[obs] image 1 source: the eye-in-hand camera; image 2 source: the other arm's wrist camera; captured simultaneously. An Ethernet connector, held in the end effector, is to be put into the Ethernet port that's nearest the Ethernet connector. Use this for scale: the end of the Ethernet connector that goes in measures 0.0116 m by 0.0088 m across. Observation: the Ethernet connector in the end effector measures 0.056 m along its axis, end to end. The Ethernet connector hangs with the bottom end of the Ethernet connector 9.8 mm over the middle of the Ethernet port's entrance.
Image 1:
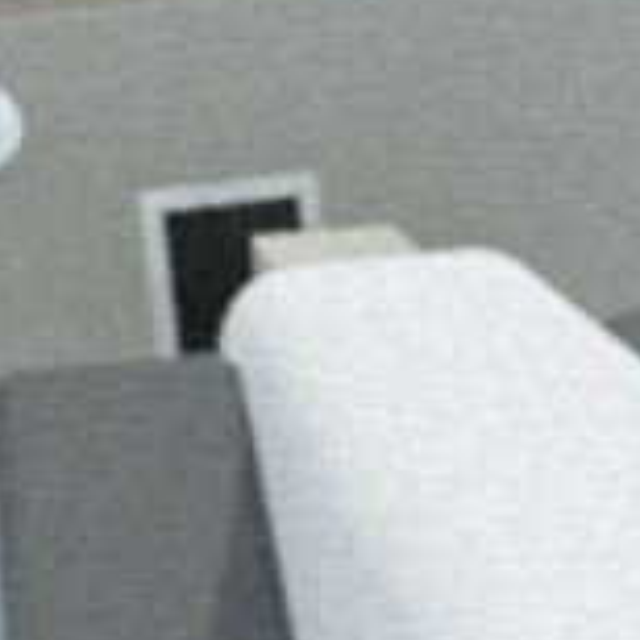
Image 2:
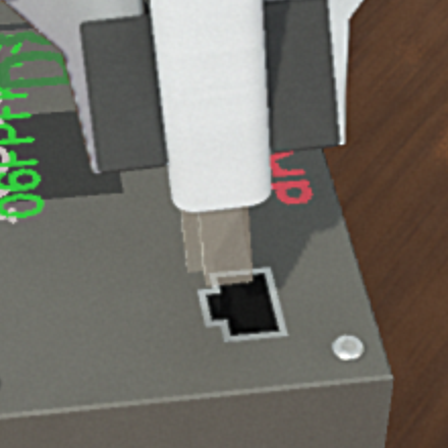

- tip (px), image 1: [327, 350]
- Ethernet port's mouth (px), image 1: [242, 316]
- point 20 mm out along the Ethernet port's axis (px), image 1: [262, 408]
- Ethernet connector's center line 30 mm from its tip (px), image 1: [469, 550]
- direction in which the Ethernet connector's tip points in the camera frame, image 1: [-0.01, -0.08, 1.00]
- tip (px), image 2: [224, 257]
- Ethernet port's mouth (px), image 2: [247, 304]
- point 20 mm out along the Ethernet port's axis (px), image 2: [253, 201]
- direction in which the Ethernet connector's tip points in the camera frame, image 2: [0.06, 0.72, 0.69]
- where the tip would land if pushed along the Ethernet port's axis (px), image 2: [222, 306]
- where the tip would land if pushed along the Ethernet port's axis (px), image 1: [312, 310]
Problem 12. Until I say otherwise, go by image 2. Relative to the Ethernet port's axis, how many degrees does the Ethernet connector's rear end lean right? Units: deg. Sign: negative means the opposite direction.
-5
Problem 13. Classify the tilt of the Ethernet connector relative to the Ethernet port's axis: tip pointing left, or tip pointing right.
right
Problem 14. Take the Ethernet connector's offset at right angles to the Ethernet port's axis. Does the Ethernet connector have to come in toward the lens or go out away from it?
out
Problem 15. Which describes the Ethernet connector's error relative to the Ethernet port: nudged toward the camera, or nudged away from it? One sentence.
It's nudged toward the camera.
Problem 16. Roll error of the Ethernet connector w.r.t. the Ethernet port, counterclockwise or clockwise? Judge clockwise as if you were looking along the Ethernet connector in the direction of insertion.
clockwise
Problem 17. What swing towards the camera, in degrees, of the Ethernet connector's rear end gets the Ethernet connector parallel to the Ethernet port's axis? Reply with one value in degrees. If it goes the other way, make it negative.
1
